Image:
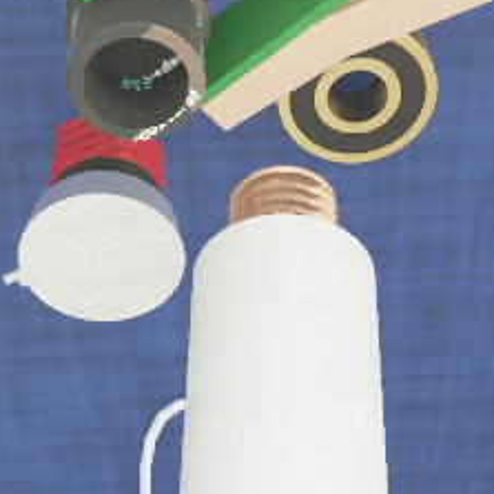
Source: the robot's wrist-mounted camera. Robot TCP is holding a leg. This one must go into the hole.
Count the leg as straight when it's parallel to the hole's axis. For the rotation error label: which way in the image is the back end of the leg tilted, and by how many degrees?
Left, 5.2°
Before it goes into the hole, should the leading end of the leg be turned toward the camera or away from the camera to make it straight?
away
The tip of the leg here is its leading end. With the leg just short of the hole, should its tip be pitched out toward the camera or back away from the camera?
Back away from the camera
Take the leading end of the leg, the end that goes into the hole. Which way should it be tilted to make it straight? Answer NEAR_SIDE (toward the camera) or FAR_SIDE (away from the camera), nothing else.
FAR_SIDE
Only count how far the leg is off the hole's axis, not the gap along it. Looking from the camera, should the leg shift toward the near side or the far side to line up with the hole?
Near side
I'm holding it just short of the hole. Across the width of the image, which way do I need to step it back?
To the left.
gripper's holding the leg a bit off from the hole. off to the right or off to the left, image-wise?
to the right
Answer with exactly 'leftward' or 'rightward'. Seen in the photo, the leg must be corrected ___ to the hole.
leftward
